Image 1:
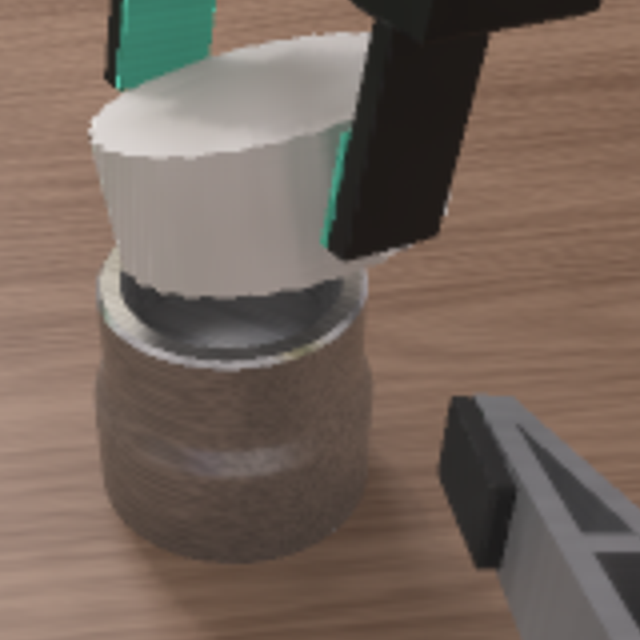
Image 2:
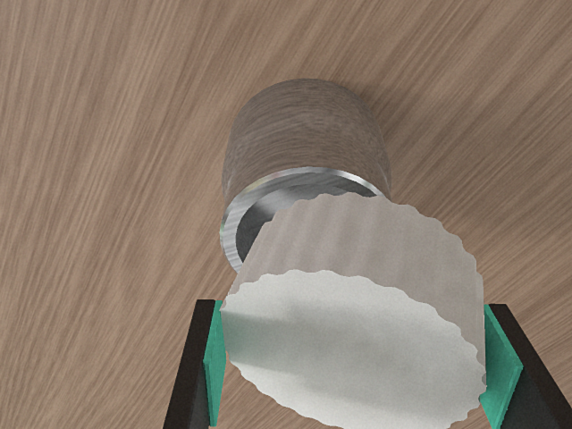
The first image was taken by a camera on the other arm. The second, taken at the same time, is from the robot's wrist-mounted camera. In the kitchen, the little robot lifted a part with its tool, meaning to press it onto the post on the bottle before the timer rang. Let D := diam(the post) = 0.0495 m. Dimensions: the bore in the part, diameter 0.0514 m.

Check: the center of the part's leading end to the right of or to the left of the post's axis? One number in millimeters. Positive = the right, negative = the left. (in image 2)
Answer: 12.0

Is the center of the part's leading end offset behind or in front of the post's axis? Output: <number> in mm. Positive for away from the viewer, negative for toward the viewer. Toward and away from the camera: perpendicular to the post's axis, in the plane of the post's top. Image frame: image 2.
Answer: -0.8

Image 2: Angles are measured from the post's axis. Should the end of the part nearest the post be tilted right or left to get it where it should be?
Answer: left
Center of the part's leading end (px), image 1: (281,222)
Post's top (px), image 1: (230,276)
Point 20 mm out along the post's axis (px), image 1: (228,181)
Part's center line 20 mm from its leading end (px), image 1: (259,107)
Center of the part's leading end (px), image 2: (359,284)
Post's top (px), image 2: (309,243)
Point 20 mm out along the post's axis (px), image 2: (311,300)
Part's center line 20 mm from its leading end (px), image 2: (343,353)
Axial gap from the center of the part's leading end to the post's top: 17.1 mm
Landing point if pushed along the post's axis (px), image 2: (352,237)
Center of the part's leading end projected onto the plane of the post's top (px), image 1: (280,302)

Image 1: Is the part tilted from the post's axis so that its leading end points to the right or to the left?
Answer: Right
